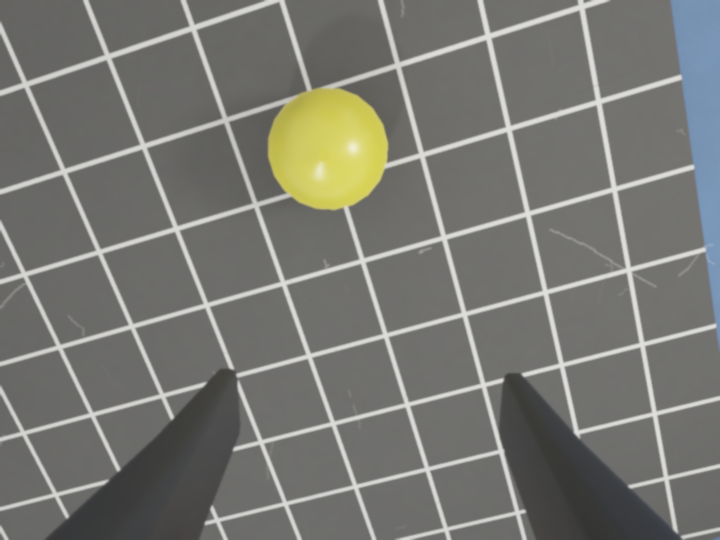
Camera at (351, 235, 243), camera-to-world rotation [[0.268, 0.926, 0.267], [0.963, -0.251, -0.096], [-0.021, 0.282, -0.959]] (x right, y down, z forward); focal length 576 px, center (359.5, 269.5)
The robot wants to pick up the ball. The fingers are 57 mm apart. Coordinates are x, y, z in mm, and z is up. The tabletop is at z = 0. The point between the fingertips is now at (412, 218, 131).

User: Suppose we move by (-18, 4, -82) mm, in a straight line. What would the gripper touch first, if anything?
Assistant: Nothing

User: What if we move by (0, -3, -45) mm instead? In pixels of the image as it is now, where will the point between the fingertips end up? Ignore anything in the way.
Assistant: (360, 329)

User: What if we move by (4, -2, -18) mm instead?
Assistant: (366, 384)
